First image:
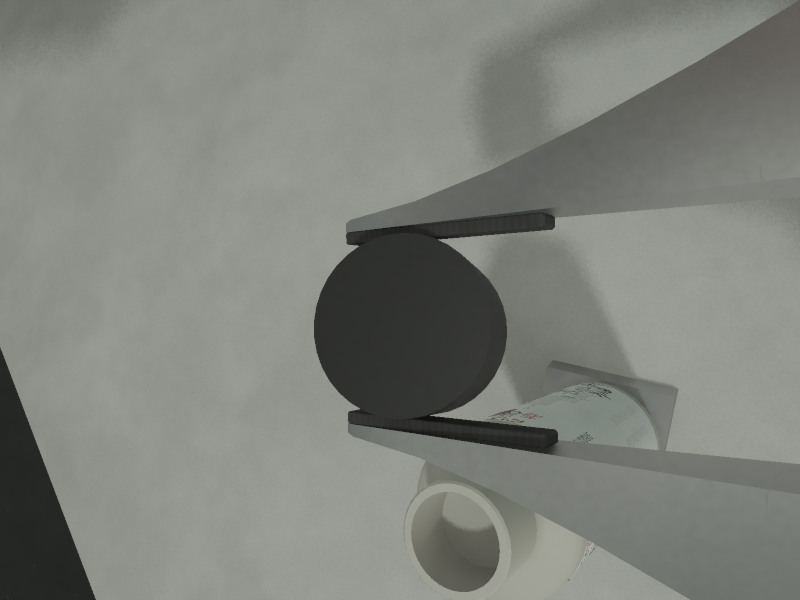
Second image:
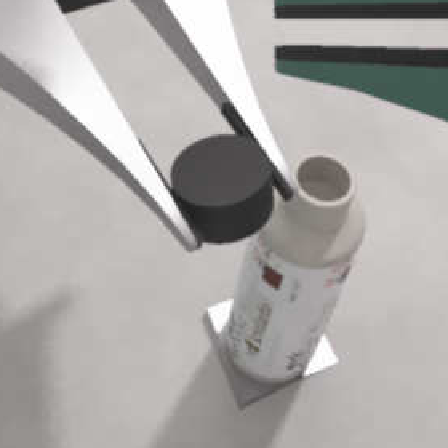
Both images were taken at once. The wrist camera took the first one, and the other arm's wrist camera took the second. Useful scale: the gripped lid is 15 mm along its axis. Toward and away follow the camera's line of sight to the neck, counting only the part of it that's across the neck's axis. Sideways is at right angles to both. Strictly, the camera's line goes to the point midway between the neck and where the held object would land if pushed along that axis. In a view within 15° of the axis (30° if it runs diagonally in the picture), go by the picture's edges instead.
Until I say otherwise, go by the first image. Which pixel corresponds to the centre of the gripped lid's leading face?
(425, 332)
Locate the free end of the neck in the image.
(453, 541)
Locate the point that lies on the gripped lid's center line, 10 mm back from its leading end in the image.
(408, 327)
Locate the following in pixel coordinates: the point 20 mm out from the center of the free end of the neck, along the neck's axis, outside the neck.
(398, 580)
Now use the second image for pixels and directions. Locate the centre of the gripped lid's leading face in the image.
(226, 206)
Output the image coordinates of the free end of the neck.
(323, 178)
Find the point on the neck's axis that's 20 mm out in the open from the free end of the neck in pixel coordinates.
(337, 138)
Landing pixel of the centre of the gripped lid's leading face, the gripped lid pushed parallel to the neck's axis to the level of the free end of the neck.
(220, 229)
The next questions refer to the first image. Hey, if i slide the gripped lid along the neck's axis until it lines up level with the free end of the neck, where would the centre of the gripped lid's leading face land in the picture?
(455, 329)
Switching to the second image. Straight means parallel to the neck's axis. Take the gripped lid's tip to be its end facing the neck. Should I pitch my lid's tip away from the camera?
Yes.
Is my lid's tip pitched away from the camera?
No.
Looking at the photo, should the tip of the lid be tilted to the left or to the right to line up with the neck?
To the left.
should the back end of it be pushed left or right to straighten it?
right
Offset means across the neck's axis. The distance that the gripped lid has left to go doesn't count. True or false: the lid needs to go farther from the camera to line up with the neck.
True
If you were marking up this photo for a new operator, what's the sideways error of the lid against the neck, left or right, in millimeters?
Left, 26.7 mm
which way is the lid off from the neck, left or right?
left
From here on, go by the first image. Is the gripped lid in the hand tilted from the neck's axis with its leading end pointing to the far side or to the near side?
far side
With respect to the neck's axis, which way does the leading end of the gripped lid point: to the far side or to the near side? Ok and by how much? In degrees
14.8° to the far side
